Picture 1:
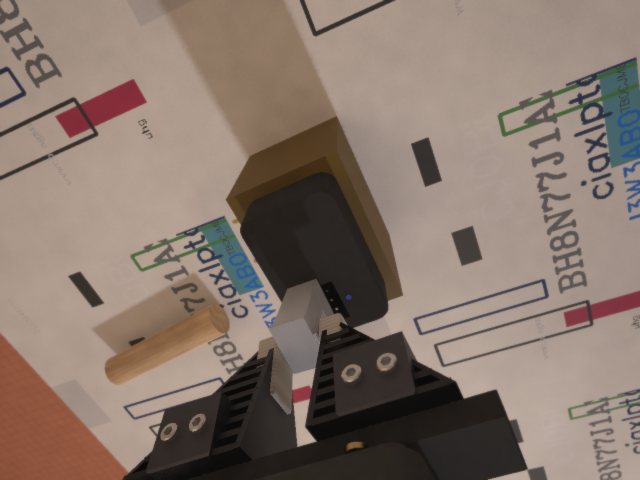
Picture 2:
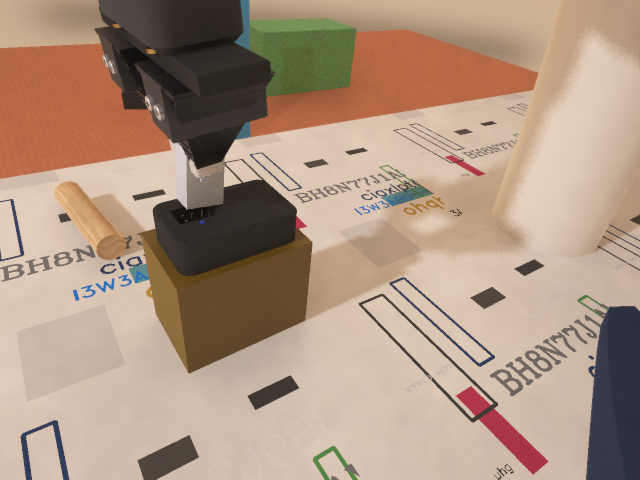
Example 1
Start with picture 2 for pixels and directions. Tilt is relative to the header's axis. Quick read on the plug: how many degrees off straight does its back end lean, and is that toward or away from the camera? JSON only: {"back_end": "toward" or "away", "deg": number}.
{"back_end": "away", "deg": 5.7}
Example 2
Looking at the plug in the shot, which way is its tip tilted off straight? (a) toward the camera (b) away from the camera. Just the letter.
a
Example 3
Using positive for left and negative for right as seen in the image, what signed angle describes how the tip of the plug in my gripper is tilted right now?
4.7°
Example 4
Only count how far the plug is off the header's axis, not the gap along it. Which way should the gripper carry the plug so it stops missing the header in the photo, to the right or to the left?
It should carry it to the left.
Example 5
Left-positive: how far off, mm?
-2.8 mm
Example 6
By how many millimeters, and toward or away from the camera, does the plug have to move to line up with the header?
4.7 mm toward the camera.
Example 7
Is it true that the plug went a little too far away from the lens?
Yes
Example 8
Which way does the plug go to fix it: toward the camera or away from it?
Toward the camera, 4.7 mm.
